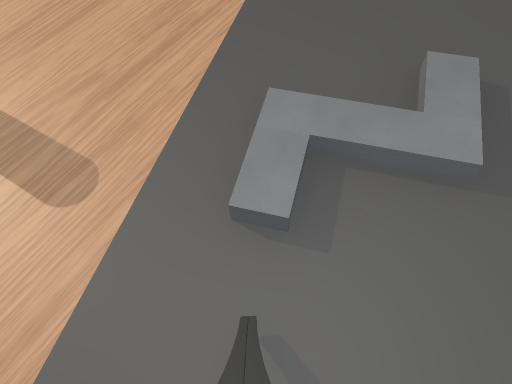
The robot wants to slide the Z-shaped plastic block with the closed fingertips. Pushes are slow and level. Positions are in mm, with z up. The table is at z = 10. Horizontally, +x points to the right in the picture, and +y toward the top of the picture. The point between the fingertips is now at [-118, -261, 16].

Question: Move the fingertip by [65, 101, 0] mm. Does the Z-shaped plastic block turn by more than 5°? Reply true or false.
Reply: false

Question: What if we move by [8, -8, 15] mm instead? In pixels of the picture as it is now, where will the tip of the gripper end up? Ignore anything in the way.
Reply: [267, 330]

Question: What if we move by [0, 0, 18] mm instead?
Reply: [246, 306]

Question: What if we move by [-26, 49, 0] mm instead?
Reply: [194, 215]
